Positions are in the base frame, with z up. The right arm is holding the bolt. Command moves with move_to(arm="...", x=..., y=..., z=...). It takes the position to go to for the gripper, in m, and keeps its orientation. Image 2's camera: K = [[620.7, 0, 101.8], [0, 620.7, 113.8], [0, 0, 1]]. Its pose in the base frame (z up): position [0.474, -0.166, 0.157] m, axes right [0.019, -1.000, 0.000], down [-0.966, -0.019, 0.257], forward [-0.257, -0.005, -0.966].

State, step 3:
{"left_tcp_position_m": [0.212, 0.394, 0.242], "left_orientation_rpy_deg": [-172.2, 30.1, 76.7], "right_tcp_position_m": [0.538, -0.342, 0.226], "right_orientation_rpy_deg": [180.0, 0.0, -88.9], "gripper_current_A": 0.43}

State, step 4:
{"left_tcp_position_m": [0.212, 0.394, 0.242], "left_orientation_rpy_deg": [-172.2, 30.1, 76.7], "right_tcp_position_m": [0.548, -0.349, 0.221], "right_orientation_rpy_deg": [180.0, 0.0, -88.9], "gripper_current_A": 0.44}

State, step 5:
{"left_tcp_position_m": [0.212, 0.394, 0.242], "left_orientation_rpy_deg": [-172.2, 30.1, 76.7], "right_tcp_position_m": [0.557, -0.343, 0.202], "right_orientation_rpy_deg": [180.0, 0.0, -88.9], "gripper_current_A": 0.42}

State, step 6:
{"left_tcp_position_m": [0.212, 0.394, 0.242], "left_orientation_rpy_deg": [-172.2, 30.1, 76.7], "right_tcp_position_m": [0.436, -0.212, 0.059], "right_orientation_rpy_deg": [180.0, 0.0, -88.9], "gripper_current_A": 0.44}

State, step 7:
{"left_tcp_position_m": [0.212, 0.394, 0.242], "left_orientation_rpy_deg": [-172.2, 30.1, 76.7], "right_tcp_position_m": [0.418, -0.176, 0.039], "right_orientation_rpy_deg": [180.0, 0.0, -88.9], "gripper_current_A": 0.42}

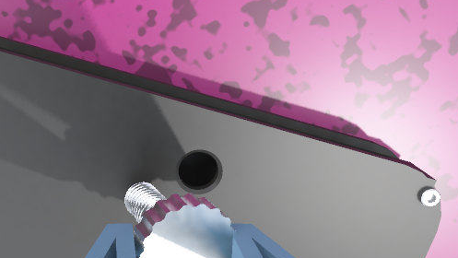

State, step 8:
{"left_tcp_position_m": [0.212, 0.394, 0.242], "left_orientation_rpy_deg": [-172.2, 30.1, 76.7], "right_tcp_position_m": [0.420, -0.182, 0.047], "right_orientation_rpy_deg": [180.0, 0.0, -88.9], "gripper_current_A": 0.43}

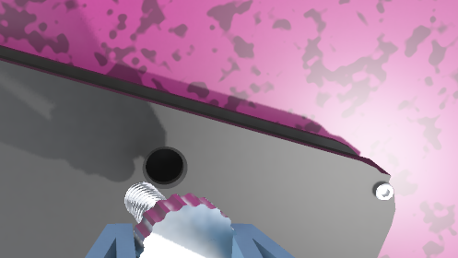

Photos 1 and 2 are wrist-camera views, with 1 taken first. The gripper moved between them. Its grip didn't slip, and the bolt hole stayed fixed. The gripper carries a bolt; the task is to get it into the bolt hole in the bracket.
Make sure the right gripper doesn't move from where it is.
move_to(arm="right", x=0.420, y=-0.182, z=0.047)
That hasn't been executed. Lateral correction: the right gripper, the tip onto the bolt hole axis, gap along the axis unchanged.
move_to(arm="right", x=0.423, y=-0.188, z=0.047)
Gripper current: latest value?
0.43 A
